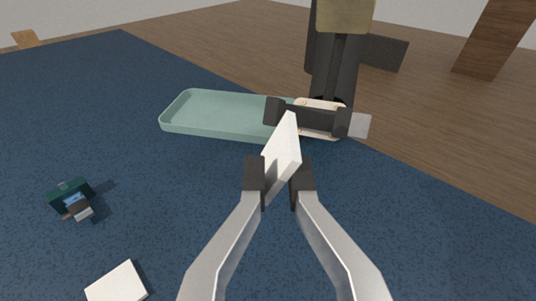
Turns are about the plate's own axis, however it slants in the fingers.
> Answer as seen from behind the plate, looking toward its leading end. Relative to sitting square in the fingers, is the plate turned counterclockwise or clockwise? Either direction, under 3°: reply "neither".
clockwise

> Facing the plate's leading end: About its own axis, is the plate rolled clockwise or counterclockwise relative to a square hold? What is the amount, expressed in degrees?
counterclockwise, 24°
